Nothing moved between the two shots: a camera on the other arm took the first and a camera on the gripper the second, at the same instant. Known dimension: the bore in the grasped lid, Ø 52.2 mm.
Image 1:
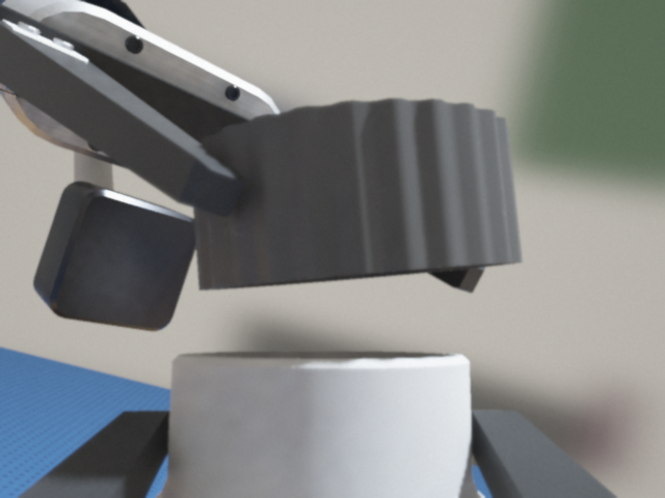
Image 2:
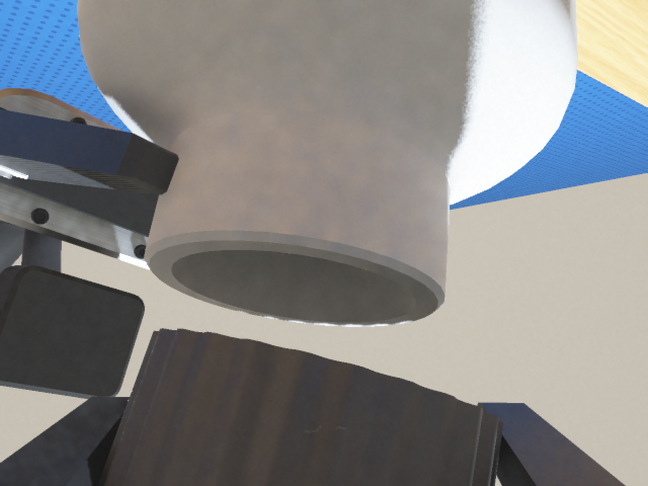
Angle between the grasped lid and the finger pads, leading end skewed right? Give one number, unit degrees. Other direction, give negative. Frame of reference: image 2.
14
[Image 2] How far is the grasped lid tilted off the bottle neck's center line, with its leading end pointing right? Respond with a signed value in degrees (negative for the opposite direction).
7
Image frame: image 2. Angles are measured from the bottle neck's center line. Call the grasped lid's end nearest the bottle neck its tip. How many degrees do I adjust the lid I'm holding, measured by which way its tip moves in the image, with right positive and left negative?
-7°
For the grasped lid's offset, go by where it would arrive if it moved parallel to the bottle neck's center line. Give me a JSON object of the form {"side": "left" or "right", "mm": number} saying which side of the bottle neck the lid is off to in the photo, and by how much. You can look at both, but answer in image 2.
{"side": "right", "mm": 7.0}
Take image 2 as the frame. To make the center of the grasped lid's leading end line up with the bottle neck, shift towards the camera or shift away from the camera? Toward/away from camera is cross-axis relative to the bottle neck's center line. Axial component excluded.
Towards
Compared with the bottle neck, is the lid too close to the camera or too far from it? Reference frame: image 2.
Too far
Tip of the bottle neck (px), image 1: (320, 354)
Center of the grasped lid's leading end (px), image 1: (358, 277)
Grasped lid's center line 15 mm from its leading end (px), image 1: (351, 196)
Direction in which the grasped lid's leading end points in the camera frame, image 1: [0.09, 0.99, -0.06]
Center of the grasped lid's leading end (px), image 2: (323, 382)
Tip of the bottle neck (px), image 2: (293, 292)
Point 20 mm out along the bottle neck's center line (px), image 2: (275, 413)
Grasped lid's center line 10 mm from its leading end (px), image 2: (307, 444)
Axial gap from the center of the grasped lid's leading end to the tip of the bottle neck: 13.9 mm
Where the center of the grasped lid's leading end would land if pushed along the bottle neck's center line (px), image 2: (333, 301)
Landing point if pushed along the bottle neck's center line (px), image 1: (358, 353)
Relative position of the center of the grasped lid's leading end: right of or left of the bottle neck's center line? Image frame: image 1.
Right
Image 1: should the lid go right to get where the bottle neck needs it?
no
